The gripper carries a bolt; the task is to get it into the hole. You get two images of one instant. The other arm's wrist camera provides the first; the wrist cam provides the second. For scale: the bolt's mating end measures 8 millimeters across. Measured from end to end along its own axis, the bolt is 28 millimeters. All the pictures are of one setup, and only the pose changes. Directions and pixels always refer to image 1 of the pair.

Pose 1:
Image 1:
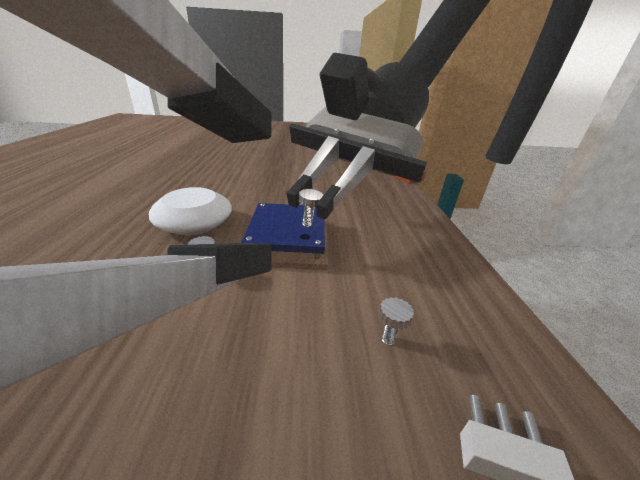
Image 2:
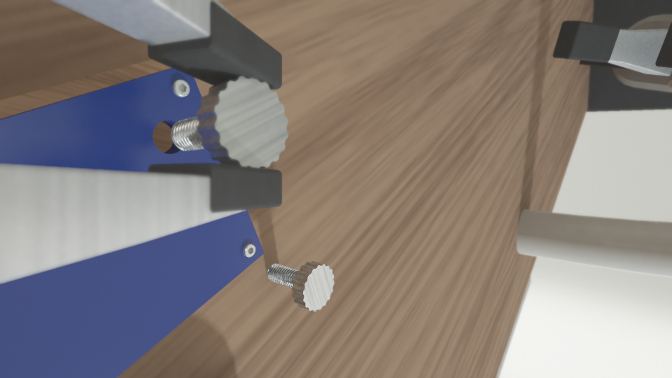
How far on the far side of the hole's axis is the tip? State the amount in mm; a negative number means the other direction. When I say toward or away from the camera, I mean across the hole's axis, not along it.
1.4

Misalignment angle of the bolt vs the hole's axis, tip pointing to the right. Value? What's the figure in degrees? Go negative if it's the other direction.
-5

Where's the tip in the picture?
(307, 224)

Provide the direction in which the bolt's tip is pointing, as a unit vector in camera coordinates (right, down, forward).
[-0.13, 0.82, 0.56]

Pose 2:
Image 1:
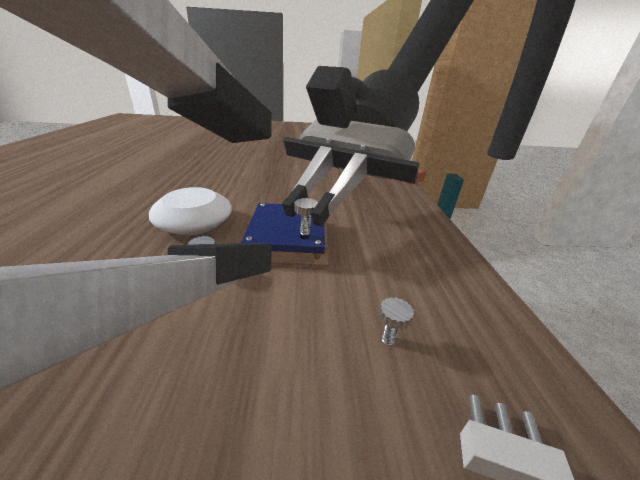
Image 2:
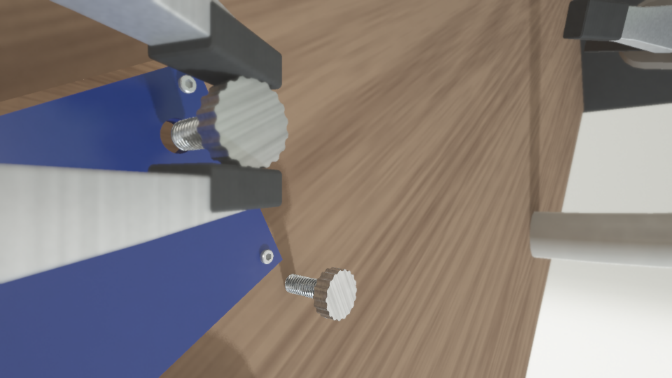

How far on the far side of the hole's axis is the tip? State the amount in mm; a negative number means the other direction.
0.1

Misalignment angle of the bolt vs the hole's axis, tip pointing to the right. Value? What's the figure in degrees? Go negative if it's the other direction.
0

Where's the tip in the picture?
(305, 233)

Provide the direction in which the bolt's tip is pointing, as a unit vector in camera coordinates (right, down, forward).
[-0.05, 0.85, 0.53]
